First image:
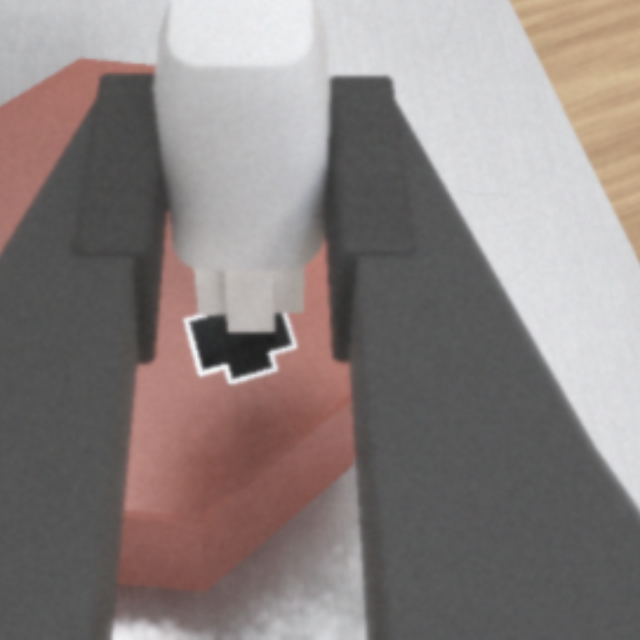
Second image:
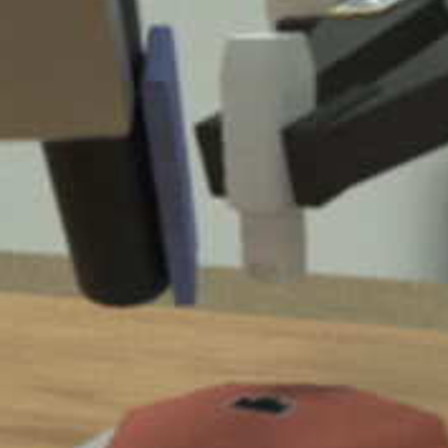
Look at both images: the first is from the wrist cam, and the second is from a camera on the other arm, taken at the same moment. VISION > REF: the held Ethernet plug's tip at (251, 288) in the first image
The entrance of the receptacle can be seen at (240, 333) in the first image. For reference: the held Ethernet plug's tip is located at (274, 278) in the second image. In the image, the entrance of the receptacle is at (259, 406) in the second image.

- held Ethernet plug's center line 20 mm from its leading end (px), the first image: (247, 186)
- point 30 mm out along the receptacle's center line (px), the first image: (241, 224)
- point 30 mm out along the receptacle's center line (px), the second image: (259, 263)
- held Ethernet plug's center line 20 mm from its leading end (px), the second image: (270, 179)
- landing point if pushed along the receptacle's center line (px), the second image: (274, 397)
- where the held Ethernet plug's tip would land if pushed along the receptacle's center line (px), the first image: (249, 377)
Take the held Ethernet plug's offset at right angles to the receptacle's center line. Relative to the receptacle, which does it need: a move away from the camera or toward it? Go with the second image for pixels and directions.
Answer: toward
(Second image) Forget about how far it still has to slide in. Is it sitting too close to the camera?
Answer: No
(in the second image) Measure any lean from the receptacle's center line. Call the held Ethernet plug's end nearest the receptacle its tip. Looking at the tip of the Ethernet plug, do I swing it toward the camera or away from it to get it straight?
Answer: Toward
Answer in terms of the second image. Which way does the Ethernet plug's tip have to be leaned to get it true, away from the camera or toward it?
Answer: Toward
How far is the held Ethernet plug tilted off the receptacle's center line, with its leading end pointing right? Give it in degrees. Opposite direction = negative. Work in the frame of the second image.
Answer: 2
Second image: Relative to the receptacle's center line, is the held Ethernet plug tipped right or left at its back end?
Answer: left
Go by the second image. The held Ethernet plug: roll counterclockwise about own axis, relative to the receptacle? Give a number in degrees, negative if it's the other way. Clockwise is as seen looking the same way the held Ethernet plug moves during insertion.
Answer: -16
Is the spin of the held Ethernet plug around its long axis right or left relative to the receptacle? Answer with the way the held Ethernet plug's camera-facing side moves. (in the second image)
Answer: left
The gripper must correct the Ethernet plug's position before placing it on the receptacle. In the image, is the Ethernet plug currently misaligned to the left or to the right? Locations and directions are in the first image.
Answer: To the right
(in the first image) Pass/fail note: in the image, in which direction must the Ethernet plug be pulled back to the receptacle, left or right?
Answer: Left
